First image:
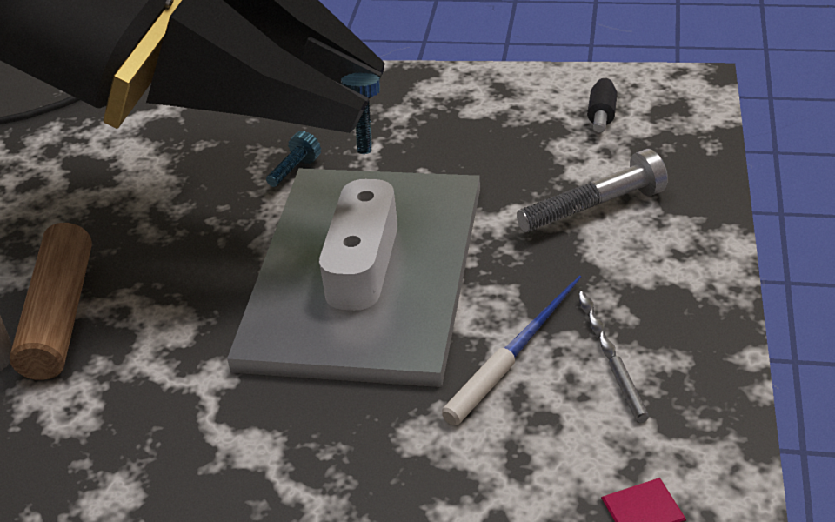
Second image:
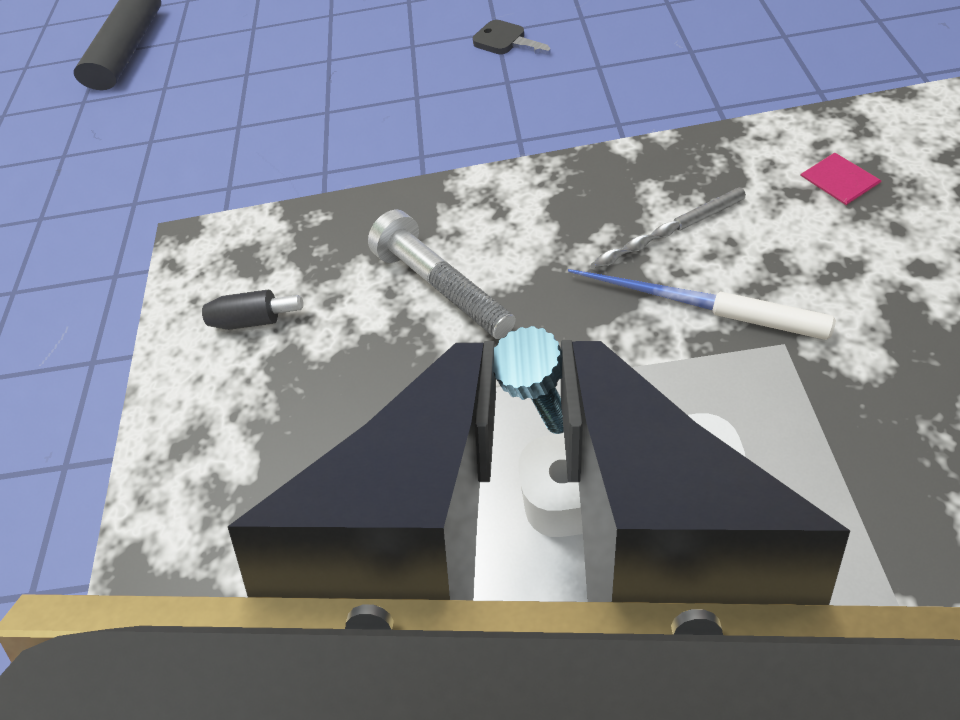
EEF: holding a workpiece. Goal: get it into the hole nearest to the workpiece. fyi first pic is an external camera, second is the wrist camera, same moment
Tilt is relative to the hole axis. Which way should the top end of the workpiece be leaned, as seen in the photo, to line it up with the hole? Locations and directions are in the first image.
Left
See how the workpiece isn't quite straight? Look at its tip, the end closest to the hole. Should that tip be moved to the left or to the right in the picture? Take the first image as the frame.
Right
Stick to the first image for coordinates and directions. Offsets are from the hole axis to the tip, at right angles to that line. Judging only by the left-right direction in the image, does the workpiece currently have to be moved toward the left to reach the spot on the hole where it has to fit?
Yes
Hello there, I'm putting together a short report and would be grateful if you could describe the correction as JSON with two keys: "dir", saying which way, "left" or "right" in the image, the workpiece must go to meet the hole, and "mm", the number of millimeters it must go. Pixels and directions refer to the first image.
{"dir": "left", "mm": 1.7}
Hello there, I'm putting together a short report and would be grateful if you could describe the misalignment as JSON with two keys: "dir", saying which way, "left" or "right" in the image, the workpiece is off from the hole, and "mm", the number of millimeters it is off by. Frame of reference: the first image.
{"dir": "right", "mm": 1.7}
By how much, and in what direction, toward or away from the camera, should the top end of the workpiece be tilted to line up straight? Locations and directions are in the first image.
11° toward the camera
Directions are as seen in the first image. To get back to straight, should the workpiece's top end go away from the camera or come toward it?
Toward
